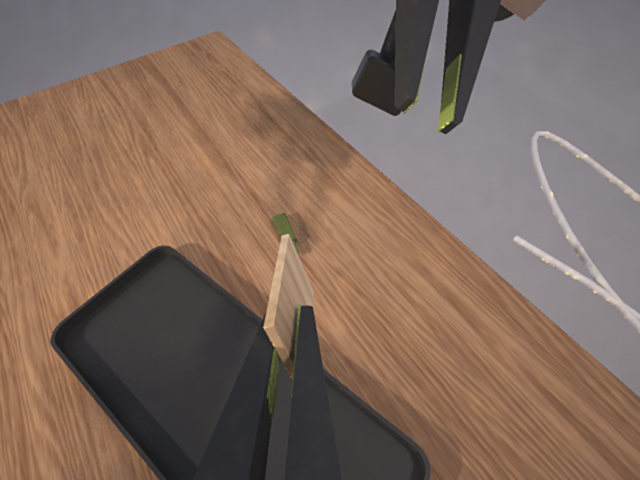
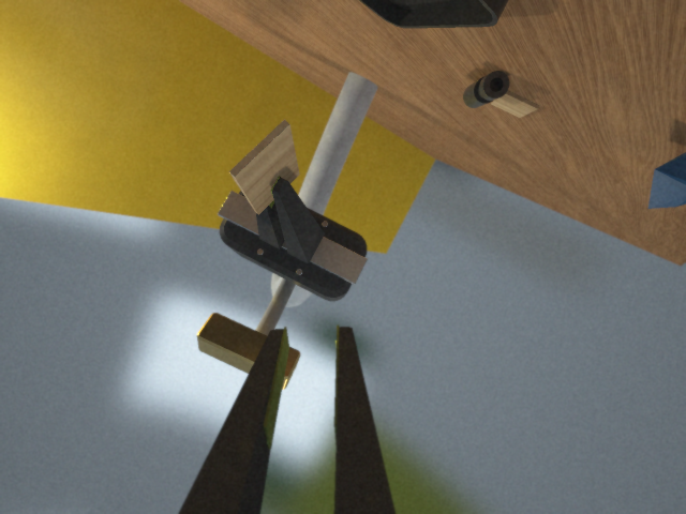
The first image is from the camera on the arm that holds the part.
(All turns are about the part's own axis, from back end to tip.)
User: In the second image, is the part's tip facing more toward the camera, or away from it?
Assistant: Toward
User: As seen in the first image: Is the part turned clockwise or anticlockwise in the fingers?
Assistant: Anticlockwise
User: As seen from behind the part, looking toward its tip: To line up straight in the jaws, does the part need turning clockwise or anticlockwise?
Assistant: Clockwise
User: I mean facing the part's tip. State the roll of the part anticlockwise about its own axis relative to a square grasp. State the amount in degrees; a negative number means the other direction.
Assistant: -16
